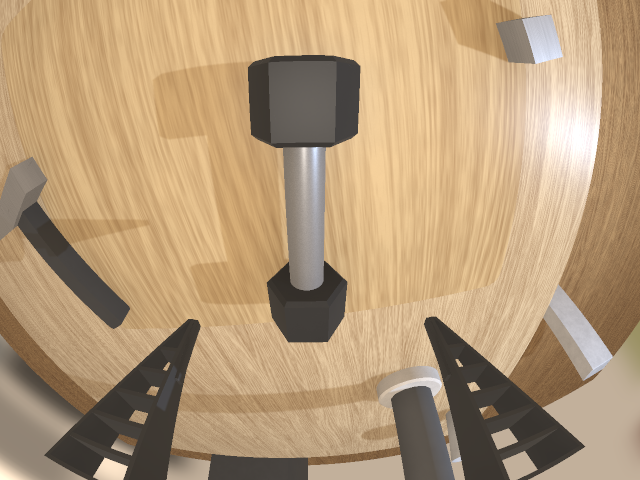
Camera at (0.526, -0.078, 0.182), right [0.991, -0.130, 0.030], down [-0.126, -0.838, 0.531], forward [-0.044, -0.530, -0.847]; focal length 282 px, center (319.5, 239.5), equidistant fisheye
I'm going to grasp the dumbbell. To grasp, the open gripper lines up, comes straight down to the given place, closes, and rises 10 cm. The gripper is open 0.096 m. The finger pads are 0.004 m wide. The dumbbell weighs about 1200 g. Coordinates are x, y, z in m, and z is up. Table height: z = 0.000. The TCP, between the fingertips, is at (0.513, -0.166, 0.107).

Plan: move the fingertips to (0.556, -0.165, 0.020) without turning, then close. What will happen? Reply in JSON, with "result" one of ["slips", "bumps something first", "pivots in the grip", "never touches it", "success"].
{"result": "bumps something first"}
